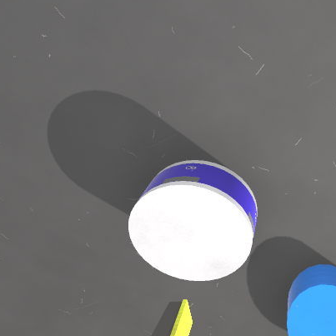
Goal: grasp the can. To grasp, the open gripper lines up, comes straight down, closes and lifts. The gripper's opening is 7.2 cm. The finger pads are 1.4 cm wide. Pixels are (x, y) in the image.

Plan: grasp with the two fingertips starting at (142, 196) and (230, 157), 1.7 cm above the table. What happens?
A finger hits the can on the way in.
